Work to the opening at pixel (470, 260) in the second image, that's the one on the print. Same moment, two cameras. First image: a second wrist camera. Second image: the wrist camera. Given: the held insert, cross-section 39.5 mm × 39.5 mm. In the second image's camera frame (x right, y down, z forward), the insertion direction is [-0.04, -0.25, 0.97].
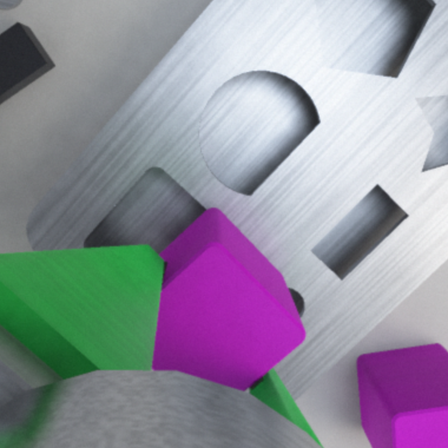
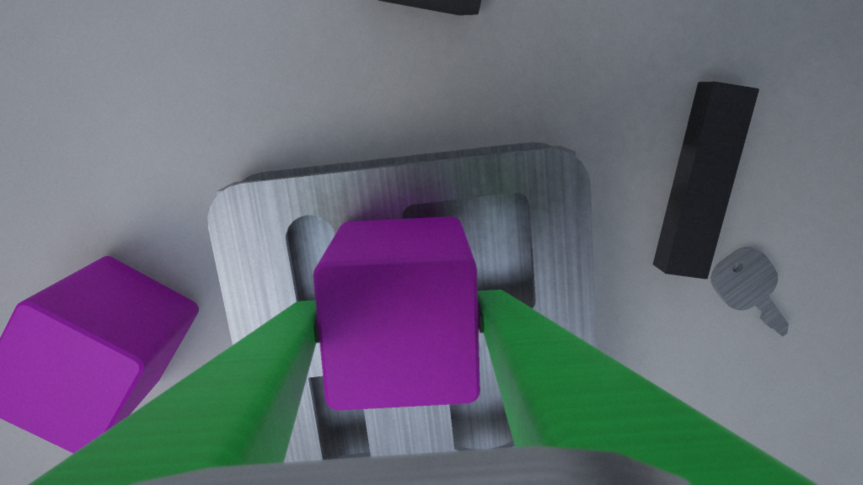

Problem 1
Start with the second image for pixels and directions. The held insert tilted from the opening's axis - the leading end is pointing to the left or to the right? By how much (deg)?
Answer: right, 1°
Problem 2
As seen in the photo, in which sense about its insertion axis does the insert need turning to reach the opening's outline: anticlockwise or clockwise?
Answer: anticlockwise
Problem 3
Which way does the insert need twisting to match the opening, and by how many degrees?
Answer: Counterclockwise, 4°
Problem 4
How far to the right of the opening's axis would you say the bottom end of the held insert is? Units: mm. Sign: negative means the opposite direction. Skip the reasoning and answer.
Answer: -22.6
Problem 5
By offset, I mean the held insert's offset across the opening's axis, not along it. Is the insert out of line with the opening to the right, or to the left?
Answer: left
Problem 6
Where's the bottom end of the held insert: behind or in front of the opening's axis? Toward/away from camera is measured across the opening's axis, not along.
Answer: behind
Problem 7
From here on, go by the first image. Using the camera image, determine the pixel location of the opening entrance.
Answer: (160,243)
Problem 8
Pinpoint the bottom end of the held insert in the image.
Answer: (211,277)
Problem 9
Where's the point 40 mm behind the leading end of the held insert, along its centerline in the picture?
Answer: (211,321)
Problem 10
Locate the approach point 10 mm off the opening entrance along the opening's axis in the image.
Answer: (157,250)
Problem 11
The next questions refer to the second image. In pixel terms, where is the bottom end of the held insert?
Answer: (403,277)
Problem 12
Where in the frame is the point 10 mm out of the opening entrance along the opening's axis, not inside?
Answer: (473,269)
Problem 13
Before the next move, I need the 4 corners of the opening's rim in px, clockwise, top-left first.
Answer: (400,205), (528,191), (536,311), (415,325)
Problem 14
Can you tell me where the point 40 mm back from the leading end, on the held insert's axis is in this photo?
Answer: (399,322)
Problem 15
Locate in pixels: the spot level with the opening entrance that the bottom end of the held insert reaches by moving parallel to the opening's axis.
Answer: (403,277)
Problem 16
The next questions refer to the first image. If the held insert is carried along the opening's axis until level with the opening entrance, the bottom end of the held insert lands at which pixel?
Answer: (211,277)
